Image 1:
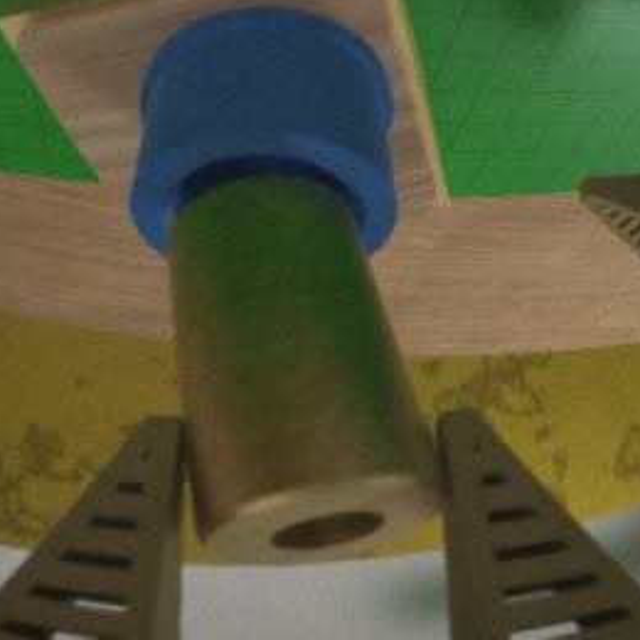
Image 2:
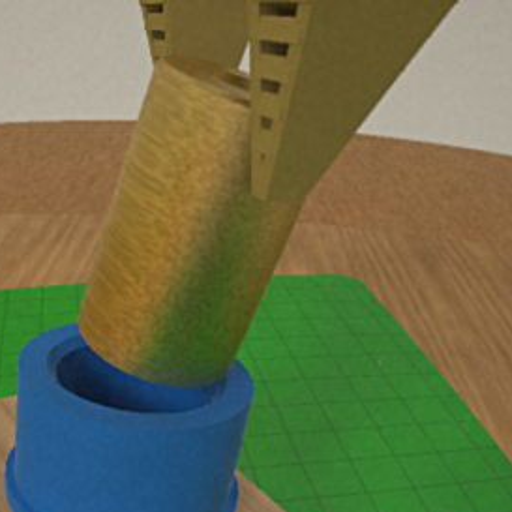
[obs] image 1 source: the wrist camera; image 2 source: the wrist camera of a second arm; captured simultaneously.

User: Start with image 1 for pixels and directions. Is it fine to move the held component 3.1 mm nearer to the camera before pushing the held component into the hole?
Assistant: No. That move goes the wrong way. Tilt the held component's rear end 10 degrees to the left and 7 degrees further from the camera, pivoting on its leading end. Move the held component 3.1 mm further from the camera. Then guide it straight in.
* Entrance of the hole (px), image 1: (263, 220)
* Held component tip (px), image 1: (261, 242)
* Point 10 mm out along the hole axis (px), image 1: (261, 266)
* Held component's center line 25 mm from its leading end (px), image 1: (288, 363)
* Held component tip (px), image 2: (156, 336)
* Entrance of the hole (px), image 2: (137, 367)
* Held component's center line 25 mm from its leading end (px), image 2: (197, 225)
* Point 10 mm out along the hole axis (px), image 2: (143, 322)
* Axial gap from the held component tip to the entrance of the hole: 6.9 mm
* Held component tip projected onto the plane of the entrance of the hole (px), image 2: (151, 367)
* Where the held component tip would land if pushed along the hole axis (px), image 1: (262, 210)

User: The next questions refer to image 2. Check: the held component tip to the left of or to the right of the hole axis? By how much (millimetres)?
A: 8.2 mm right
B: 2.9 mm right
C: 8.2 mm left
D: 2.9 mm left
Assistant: B

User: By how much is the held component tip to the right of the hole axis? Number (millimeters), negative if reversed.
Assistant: 2.9

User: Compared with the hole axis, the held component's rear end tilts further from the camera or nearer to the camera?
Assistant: Nearer

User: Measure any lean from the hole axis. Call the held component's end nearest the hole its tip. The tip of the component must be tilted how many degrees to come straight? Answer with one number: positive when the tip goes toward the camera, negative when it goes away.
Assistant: +7°
